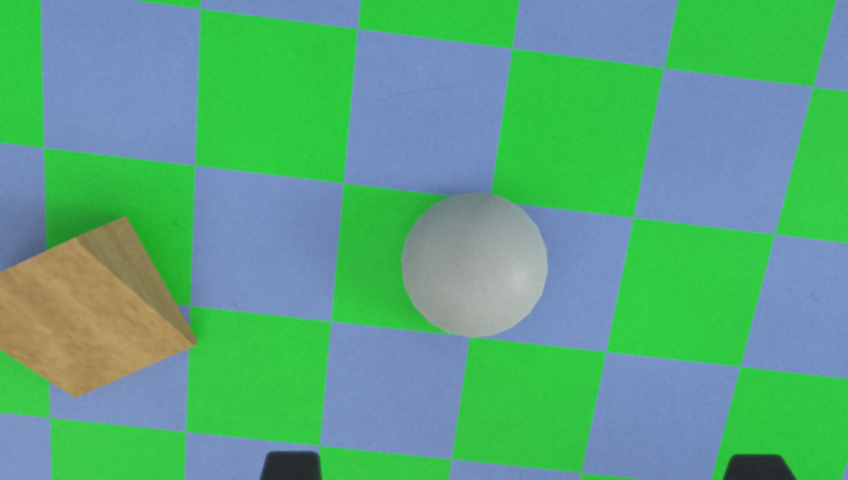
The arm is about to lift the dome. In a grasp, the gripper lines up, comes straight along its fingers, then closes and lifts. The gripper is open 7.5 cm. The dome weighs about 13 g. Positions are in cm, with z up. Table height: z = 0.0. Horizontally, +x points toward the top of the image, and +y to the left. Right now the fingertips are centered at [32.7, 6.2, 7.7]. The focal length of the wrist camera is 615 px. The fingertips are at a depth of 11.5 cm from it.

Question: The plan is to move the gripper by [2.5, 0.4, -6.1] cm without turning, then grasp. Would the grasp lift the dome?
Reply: No.

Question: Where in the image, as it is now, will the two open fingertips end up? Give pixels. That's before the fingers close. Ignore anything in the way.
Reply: [337, 253] and [612, 255]

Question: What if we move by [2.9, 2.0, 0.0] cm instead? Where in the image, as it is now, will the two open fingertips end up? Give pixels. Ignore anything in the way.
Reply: [200, 322] and [628, 326]

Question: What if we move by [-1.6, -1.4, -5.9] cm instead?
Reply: [405, 395] and [667, 397]
